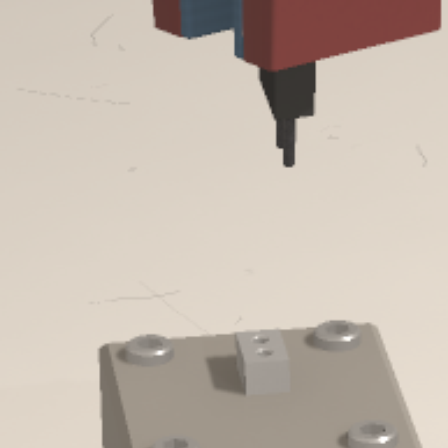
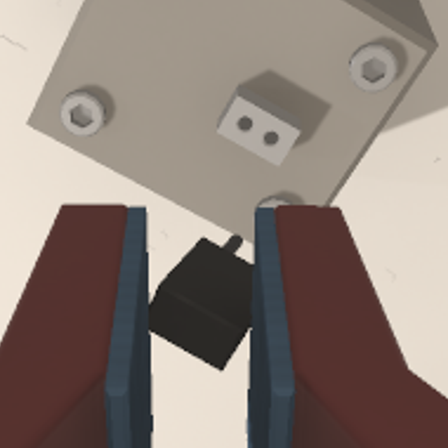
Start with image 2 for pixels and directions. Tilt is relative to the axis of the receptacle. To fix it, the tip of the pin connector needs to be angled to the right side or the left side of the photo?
It needs to be angled to the left side.
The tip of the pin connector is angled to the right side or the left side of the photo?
It is angled to the right side.
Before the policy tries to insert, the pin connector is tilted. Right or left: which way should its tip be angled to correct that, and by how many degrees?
Left, 13 degrees
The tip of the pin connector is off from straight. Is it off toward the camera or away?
away
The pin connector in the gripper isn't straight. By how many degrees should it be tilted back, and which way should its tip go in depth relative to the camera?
7°, tip toward the camera
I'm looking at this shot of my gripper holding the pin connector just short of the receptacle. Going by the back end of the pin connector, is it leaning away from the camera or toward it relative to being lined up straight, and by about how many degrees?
Toward the camera, 7°
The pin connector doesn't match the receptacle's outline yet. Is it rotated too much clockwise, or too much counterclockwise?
It's rotated too much counterclockwise.
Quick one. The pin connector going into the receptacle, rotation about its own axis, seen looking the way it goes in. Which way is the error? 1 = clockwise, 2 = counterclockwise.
2
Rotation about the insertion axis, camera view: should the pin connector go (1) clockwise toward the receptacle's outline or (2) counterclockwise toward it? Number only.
1
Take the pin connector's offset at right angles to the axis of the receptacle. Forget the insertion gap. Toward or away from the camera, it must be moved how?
Toward the camera
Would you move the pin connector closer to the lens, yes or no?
Yes
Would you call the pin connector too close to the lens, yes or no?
No
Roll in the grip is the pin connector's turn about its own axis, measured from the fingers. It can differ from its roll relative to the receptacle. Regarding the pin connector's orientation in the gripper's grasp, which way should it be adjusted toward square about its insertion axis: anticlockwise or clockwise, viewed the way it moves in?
Anticlockwise
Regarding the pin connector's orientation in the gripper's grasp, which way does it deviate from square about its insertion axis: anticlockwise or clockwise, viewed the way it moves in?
Clockwise
